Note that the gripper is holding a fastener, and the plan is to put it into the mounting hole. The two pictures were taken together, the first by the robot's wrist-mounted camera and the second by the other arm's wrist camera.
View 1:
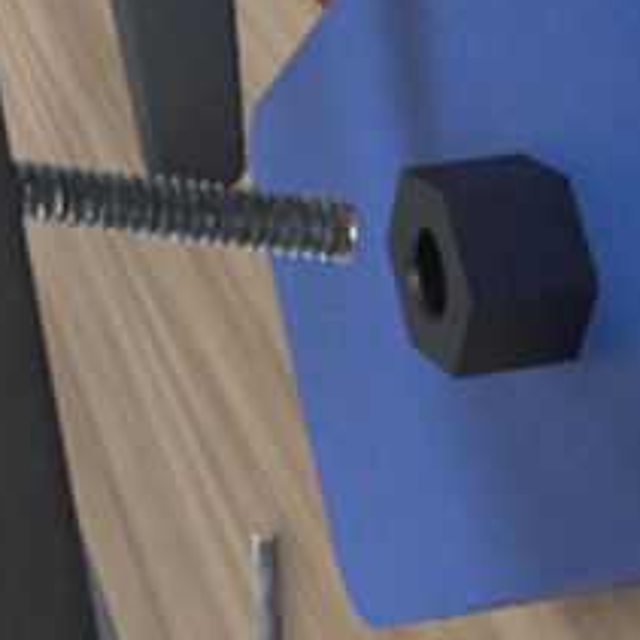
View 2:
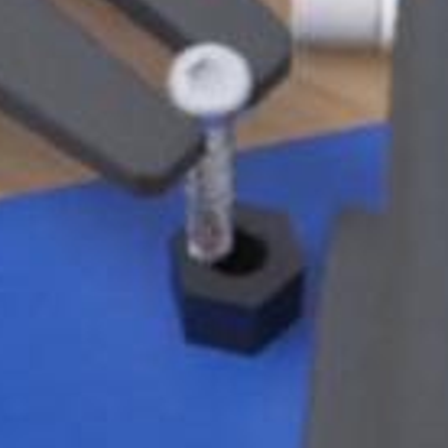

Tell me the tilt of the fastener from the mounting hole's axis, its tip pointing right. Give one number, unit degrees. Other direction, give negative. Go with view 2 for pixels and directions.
0
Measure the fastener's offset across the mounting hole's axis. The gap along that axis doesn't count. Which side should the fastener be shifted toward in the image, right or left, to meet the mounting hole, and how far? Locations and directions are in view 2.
Right, 2.6 mm
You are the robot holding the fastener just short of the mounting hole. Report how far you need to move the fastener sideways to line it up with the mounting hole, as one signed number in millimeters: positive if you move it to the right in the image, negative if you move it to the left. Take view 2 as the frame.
+2.6 mm
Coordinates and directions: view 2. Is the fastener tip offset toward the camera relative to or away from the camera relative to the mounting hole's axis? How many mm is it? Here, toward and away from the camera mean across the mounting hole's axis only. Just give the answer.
toward, 3.2 mm
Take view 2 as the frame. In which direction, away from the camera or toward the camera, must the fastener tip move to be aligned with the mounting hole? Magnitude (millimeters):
away, 3.2 mm
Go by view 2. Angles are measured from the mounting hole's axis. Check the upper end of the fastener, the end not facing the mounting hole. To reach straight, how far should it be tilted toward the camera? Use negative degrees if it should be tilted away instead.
-15°
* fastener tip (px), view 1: (350, 232)
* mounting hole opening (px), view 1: (426, 272)
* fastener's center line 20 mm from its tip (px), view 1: (29, 190)
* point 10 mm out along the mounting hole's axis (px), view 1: (272, 293)
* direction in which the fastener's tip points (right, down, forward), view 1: [0.99, 0.14, 0.10]
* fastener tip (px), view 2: (209, 242)
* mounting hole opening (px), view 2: (237, 250)
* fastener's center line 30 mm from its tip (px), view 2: (209, 80)
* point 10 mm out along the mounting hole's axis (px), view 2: (238, 182)
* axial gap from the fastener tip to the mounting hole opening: 5.4 mm
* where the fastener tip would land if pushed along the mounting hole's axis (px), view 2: (209, 278)
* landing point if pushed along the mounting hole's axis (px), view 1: (433, 220)
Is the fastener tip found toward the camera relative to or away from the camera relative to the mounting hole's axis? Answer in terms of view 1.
toward
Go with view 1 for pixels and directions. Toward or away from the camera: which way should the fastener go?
Away from the camera
